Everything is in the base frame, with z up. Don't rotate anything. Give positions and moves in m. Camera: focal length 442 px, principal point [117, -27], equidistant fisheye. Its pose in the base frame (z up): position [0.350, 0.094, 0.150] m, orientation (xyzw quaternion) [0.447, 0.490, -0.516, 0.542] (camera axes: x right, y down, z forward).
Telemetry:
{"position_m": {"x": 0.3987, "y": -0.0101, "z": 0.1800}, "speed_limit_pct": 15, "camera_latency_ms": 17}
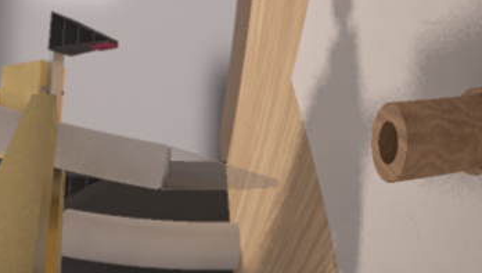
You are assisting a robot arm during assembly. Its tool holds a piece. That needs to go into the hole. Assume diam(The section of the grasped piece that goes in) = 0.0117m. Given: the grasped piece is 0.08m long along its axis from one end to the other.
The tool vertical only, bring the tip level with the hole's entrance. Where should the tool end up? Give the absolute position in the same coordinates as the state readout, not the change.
{"x": 0.3987, "y": -0.0101, "z": 0.1490}

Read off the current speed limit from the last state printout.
15%

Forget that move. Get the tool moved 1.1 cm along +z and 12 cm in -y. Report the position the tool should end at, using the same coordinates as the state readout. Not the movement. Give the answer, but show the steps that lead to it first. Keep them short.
Now at {"x": 0.3987, "y": -0.0101, "z": 0.1800}
Move by {"x": 0.0000, "y": -0.1200, "z": 0.0110}
x: 0.3987 + 0.0000 = 0.3987
y: -0.0101 - 0.1200 = -0.1301
z: 0.1800 + 0.0110 = 0.1910
=> {"x": 0.3987, "y": -0.1301, "z": 0.1910}
